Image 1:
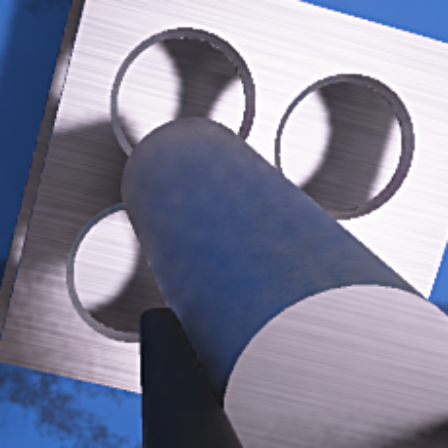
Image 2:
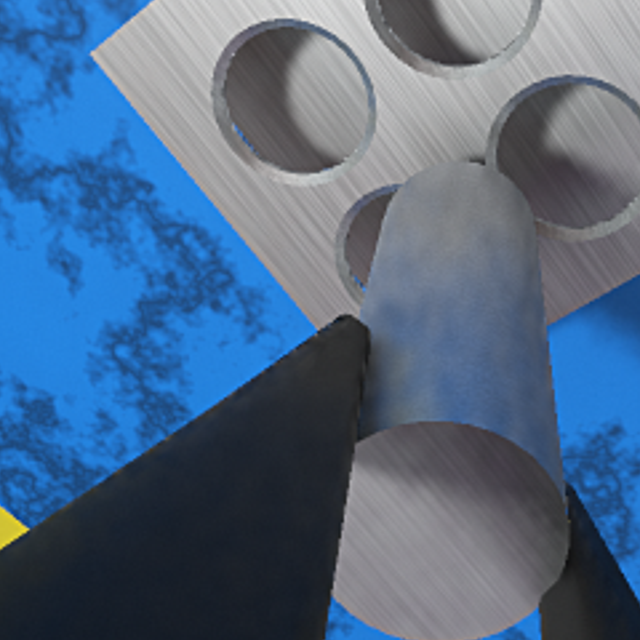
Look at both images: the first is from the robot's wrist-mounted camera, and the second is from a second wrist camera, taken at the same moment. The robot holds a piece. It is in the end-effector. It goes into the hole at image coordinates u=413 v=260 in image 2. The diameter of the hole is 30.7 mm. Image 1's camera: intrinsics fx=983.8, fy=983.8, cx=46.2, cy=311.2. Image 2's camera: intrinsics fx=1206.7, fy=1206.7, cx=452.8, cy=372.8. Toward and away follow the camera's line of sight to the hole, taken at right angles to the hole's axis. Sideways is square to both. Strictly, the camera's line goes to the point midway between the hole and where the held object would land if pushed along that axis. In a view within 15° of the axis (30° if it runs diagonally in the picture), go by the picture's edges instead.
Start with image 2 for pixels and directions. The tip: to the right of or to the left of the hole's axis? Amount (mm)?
right, 6.6 mm
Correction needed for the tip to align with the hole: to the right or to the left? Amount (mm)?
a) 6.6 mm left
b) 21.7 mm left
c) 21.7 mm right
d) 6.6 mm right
a
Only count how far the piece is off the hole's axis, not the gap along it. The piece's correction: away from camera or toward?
Away from the camera.
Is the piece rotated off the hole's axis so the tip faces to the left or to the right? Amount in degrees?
left, 6°
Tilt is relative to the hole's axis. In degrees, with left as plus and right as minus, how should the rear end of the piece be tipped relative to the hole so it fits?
+6°
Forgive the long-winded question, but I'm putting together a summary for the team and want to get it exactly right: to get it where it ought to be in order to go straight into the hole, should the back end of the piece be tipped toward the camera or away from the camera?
Away
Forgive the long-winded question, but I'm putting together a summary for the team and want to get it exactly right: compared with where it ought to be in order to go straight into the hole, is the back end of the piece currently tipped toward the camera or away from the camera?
Toward
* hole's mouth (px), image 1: [183, 104]
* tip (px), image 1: [189, 185]
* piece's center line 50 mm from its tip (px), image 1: [239, 254]
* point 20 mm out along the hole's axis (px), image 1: [205, 104]
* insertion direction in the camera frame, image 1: [-0.10, -0.20, 0.97]
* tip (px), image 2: [459, 236]
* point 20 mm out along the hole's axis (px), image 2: [393, 301]
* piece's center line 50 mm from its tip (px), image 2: [452, 337]
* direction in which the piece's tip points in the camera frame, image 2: [0.03, -0.42, 0.91]
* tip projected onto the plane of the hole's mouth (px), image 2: [470, 209]
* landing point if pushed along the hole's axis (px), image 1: [174, 180]
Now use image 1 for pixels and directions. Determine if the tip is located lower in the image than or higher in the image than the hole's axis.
lower
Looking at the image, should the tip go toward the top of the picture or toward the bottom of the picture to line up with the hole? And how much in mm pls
up, 17.5 mm
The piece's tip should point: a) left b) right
a
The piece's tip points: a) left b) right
b
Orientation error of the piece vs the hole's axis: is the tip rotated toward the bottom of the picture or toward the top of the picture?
up
